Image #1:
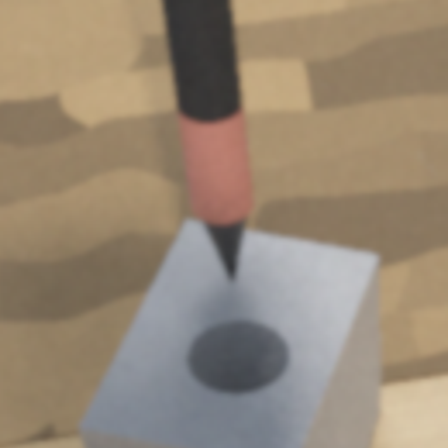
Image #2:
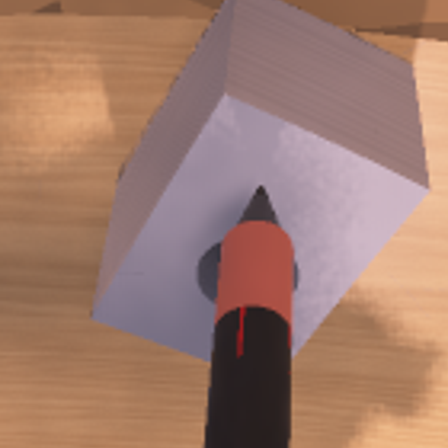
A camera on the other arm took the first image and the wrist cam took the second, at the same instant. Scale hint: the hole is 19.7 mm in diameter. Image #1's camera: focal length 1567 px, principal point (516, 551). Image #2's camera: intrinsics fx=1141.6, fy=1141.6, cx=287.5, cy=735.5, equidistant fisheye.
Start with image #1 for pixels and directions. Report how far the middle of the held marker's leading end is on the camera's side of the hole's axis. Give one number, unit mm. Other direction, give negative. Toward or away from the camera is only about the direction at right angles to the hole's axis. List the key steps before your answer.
Image #1: leading end at (232, 279), hole at (238, 356)
Image #2: leading end at (260, 188), hole at (247, 275)
Let g be the gap along the axis, d the offset away from image #1's camera, and s the offset to the right in image #1
s ≈ 0.7 mm
In image #1 it looks 15.3 mm out along the axis: 0.7 g + 0.71 d = 15.3
In image #2 it looks -16.2 mm out along the axis: 0.64 g - 0.76 d + 0.03 s = -16.2
Solving: g = 0.1 mm, d = 21.4 mm
Final answer: -21.4
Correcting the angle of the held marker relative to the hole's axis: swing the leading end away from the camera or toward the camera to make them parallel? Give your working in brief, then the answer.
If it were straight, the held marker would be seen about 47° from end-on
It's seen about 50° from end-on
Its back end leans 50 - 47 = 3° away from the camera, so its leading end points toward the camera
Final answer: away
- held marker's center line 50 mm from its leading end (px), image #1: (204, 61)
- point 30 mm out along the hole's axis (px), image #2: (241, 385)
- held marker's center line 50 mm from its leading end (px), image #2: (250, 373)
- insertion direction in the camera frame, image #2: [0.01, -0.89, 0.45]
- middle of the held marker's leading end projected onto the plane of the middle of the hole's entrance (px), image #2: (261, 187)
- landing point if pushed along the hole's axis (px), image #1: (232, 280)
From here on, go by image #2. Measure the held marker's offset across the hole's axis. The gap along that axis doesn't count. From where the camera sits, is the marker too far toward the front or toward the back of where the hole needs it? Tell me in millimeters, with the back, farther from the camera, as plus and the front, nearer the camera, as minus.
-21.3 mm
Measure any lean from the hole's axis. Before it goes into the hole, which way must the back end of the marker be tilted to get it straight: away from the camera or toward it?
The back end must be tilted 2° away from the camera.
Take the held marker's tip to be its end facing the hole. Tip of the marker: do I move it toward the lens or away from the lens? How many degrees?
Toward the lens, 2°
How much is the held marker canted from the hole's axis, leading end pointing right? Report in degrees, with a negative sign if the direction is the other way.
0
